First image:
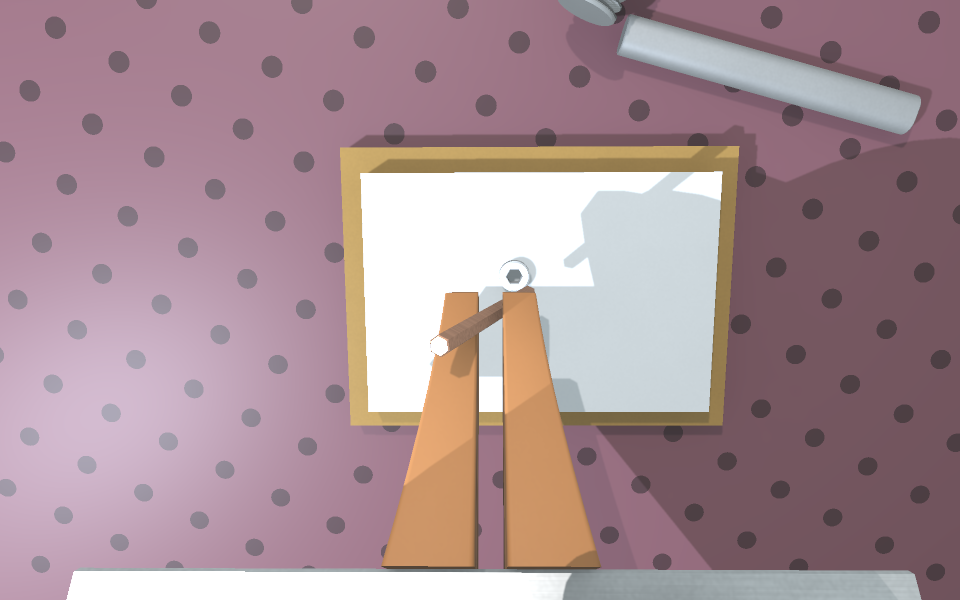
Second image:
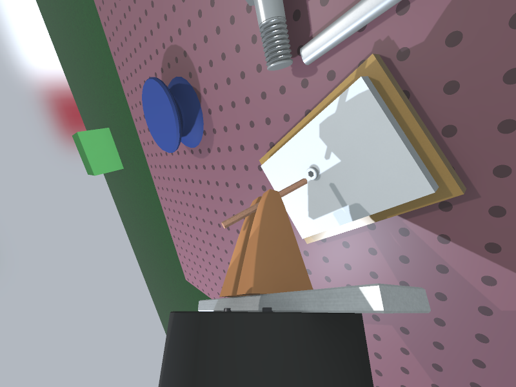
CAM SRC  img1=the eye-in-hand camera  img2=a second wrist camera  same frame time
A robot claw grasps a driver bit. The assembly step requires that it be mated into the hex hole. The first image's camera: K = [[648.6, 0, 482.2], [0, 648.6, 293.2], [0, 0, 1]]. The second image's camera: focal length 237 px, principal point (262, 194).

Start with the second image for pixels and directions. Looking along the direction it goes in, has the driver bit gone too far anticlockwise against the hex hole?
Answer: No
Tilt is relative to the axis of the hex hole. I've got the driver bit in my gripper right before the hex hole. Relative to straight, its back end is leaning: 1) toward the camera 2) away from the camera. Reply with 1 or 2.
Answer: 2
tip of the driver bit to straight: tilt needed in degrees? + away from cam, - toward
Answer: +18.4°
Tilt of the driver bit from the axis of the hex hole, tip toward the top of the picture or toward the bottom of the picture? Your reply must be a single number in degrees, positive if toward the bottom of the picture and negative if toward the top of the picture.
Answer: -1.5
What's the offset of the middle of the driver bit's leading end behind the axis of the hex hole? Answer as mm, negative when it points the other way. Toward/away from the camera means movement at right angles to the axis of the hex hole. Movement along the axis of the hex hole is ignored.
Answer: -3.0
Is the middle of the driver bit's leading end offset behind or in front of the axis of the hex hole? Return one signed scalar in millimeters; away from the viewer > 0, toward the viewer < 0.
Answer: -3.0
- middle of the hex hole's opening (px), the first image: (514, 276)
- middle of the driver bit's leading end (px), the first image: (528, 293)
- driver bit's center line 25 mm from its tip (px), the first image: (495, 312)
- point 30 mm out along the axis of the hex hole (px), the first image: (520, 297)
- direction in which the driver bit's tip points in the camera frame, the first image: [0.33, -0.16, 0.93]
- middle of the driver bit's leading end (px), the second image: (305, 180)
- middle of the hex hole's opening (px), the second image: (310, 174)
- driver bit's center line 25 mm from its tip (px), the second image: (269, 200)
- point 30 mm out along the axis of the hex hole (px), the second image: (278, 189)
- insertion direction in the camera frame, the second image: [0.69, -0.33, 0.64]
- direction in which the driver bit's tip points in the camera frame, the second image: [0.83, -0.43, 0.36]
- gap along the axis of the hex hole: 10.7 mm
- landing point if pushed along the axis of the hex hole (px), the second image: (316, 175)
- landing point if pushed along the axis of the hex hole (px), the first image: (526, 285)
